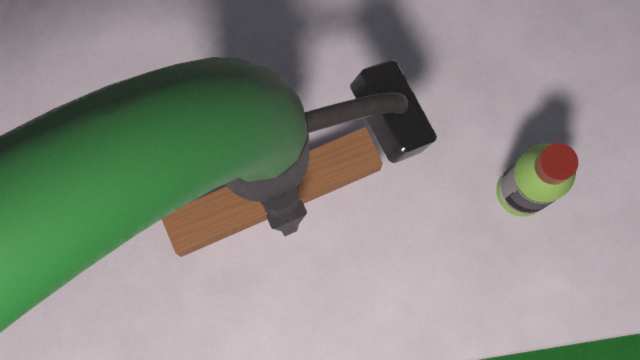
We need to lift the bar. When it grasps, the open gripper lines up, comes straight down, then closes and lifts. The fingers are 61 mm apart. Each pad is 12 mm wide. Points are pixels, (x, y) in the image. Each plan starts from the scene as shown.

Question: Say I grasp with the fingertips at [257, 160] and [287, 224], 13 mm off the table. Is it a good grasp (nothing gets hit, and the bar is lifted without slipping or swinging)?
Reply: Yes.

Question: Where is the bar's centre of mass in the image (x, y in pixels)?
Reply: [273, 192]

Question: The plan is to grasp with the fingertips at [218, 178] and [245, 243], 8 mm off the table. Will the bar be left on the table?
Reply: No

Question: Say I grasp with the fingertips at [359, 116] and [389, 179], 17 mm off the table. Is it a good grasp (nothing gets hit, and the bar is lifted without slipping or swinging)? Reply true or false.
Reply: true

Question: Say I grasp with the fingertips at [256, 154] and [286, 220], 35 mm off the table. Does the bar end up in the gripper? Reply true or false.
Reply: false

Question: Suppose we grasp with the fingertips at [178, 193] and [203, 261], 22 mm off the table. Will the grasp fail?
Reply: No.

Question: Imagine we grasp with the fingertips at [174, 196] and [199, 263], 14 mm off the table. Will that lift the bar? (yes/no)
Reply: yes

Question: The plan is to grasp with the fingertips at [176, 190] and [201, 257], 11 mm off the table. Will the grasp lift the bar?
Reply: Yes.
